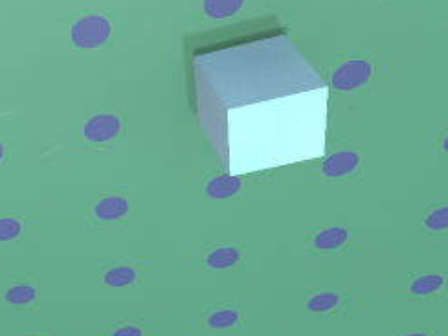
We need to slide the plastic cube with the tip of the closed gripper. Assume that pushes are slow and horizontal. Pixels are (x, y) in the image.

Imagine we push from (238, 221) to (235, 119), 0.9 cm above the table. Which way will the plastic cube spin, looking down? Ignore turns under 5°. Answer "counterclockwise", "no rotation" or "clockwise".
clockwise
